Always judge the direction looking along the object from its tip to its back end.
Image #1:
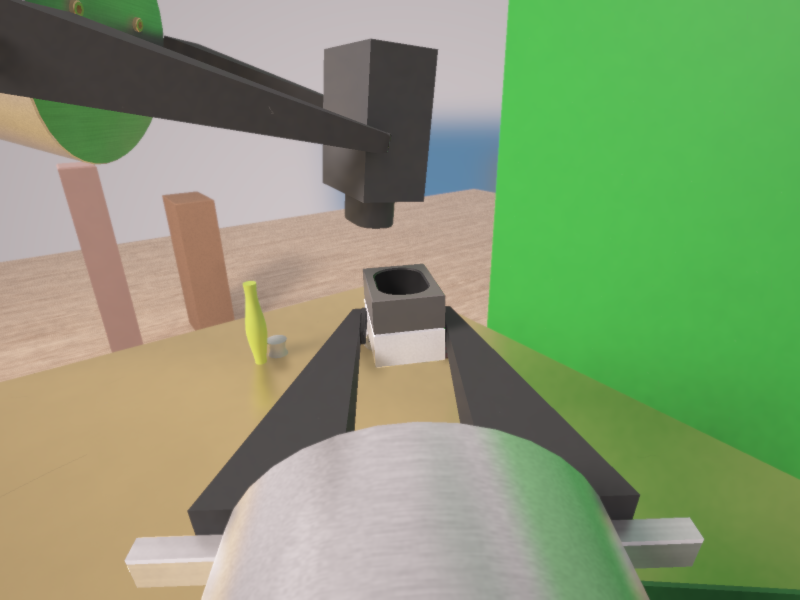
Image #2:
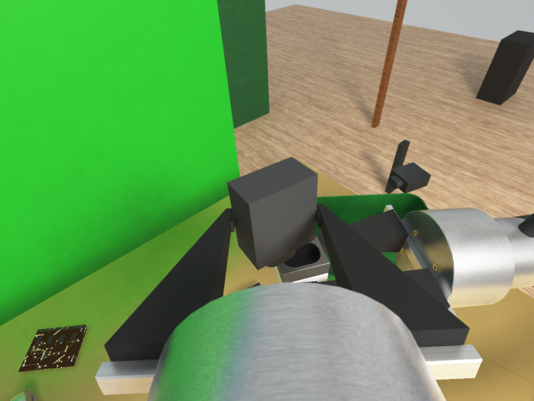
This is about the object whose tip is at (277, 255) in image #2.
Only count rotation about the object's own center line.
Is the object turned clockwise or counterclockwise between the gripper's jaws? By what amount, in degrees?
31 degrees clockwise

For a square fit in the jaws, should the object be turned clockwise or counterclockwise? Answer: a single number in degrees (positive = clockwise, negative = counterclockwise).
-31

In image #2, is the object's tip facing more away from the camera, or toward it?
away
